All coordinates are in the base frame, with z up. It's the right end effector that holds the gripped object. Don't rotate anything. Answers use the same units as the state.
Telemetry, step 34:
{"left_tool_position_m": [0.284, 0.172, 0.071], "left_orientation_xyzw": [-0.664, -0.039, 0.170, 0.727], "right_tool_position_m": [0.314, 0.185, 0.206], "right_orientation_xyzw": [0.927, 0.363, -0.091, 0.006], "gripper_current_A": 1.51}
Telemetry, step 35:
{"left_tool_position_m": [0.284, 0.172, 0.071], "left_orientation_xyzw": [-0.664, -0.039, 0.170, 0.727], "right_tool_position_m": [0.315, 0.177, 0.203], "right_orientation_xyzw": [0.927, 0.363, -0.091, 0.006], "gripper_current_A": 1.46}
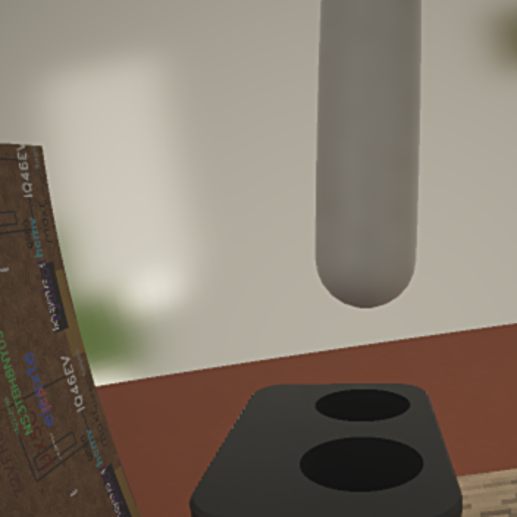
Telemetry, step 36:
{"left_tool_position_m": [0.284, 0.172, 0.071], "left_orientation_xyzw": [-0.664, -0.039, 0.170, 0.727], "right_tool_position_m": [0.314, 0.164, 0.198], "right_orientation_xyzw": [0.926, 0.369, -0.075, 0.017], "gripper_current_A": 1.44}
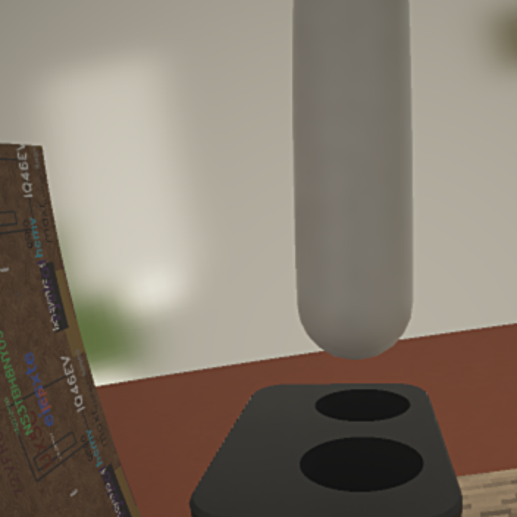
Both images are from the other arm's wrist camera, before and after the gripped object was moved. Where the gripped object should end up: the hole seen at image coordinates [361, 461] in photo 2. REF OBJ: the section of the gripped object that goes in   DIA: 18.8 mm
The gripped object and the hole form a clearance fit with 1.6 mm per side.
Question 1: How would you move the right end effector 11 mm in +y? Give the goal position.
[0.314, 0.175, 0.198]
